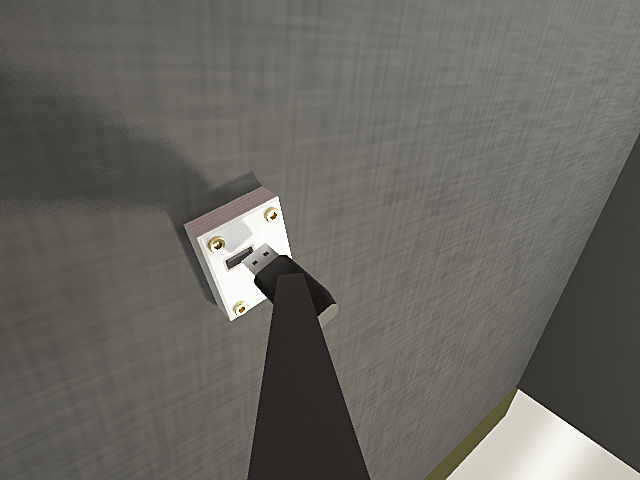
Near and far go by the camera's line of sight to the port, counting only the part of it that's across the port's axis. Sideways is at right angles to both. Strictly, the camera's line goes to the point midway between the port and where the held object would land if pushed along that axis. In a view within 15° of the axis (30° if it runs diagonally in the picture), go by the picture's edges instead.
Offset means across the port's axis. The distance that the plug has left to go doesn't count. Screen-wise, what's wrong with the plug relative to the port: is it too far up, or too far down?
It's too far up on the screen.

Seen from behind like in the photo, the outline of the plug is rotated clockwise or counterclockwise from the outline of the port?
counterclockwise

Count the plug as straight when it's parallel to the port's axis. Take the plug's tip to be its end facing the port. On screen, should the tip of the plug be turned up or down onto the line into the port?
down

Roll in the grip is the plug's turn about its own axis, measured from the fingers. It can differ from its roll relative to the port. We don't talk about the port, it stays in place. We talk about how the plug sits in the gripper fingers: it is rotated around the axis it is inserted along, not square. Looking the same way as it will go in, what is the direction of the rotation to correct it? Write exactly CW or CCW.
CW
